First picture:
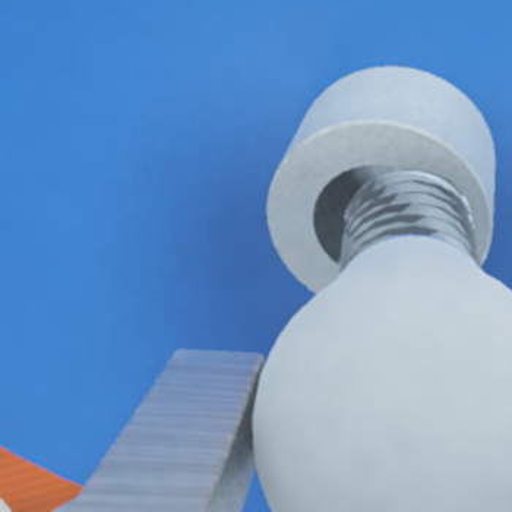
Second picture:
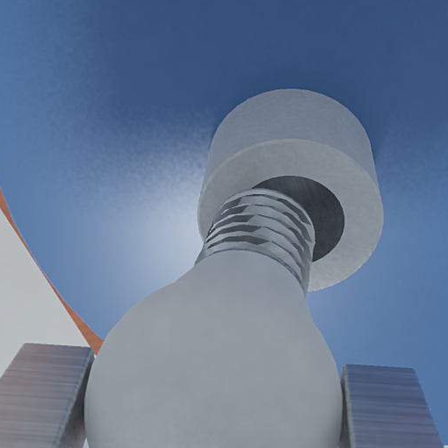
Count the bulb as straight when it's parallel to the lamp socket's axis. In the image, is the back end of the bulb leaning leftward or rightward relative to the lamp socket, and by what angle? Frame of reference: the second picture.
Leftward, 7°
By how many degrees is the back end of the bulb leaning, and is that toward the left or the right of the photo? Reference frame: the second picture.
7°, toward the left.
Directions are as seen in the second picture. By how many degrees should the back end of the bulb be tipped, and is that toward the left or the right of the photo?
7°, toward the right.
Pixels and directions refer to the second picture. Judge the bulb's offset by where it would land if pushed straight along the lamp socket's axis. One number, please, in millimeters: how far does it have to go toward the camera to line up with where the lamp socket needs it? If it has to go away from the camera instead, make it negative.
+0.9 mm
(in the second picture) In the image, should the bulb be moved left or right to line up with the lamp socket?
Right
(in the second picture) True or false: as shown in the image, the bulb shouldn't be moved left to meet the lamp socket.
True
